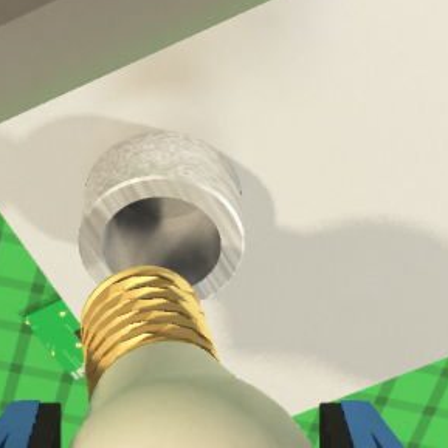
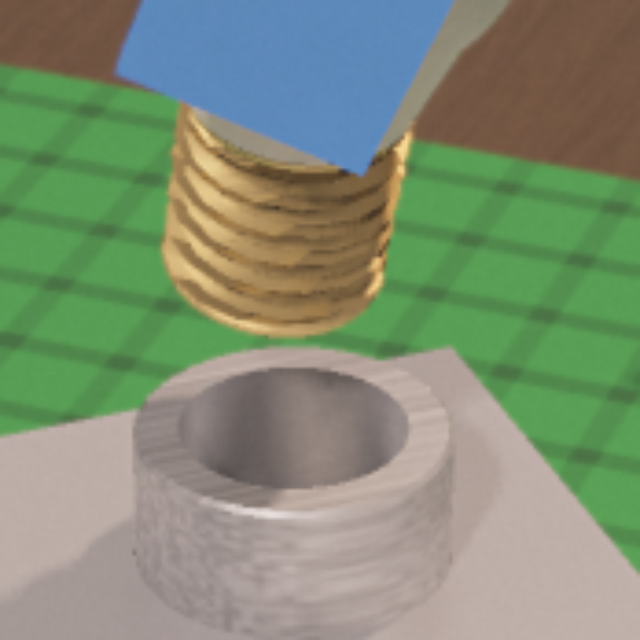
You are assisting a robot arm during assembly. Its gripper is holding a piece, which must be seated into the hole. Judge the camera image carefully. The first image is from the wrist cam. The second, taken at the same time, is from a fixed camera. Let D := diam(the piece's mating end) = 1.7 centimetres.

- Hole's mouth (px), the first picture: [161, 245]
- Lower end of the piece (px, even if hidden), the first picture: [139, 317]
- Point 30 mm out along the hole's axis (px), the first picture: [155, 414]
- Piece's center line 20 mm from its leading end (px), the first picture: [164, 420]
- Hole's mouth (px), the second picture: [293, 426]
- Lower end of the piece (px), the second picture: [272, 266]
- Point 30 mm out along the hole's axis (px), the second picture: [293, 65]
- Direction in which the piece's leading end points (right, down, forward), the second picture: [-0.14, 0.66, 0.74]
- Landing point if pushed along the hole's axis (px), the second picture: [272, 407]
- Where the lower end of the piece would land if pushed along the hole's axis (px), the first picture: [143, 256]
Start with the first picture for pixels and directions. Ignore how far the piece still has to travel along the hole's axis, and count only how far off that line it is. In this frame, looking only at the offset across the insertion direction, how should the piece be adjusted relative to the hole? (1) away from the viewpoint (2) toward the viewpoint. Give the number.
2
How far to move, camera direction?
2.0 mm toward the camera.
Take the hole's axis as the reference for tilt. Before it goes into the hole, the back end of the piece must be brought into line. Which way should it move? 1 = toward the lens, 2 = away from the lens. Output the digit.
2
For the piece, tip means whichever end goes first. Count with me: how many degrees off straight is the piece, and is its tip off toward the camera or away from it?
9 degrees, away from the camera.
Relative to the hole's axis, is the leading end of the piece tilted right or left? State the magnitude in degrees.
Left, 11 deg
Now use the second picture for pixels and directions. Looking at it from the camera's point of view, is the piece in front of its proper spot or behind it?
behind
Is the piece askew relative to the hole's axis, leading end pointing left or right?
Left
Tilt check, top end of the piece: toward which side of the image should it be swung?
Left
